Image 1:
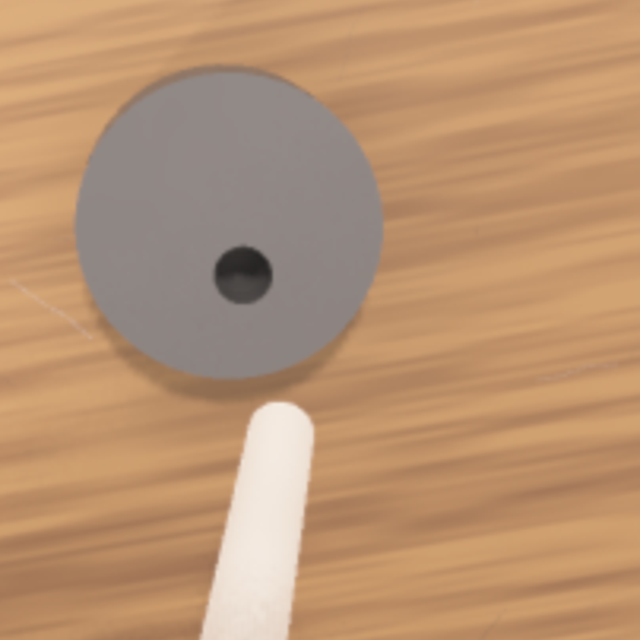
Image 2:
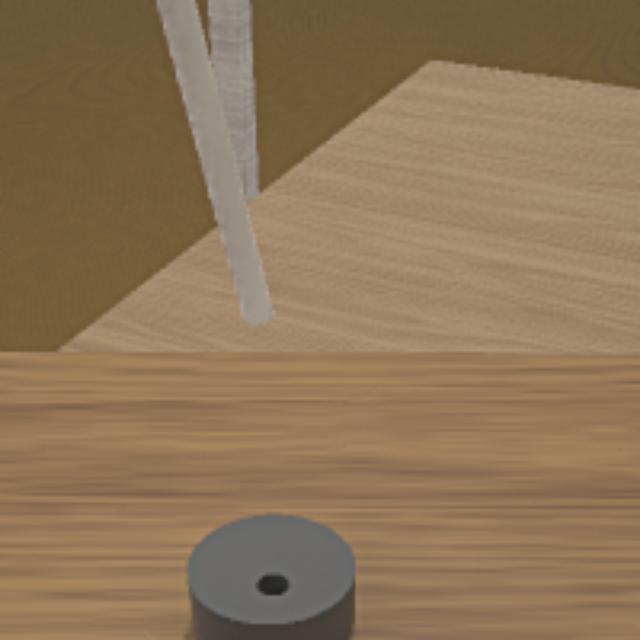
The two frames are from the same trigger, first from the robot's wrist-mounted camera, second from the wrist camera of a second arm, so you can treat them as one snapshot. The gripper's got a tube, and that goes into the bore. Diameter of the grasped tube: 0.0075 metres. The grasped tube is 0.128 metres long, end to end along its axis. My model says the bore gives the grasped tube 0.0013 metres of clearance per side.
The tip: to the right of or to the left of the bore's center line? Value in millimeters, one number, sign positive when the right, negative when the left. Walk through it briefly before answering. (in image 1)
Tip at (281, 432), bore at (243, 275)
Gap along the axis ≈ 89.7 mm
Pushed straight in, it lands at (240, 279)
Its miss has a component of 3.0 px to the left
Scale that way ≈ 5.91 px/mm
Offset = 3.0 / 5.91 = 0.5 mm
=> -0.5
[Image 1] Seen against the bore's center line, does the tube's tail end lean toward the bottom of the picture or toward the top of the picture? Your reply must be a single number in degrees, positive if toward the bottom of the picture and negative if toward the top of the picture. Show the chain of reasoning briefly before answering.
Tip at (281, 432)
30 mm back along its center line: (258, 561)
If it were straight, that would be at (305, 522)
The difference has a component of 41.7 px toward the bottom of the picture
At about 10.15 px/mm, that's 41.7 / 10.15 = 4.1 mm
Its tail end leans asin(4.1 / 30) = 8° that way, so its tip points toward the top of the picture
=> 8
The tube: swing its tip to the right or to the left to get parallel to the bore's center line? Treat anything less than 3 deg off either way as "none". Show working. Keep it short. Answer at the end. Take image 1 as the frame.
Tip at (281, 432)
30 mm back along its center line: (258, 561)
If it were straight, that would be at (305, 522)
The difference has a component of 46.6 px to the left
At about 10.32 px/mm, that's 46.6 / 10.32 = 4.5 mm
Its tail end leans asin(4.5 / 30) = 9° that way, so its tip points to the right
=> left
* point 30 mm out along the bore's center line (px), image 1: (253, 314)
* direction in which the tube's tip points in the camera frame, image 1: [0.19, -0.17, 0.97]
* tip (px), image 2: (258, 315)
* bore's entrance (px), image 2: (273, 584)
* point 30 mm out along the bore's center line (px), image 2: (269, 505)
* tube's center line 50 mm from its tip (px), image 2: (206, 119)
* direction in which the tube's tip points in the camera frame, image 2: [0.18, 0.65, 0.74]
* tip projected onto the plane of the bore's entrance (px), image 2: (271, 586)
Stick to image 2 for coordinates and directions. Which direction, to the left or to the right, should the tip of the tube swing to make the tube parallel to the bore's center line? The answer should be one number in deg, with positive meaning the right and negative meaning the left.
-10
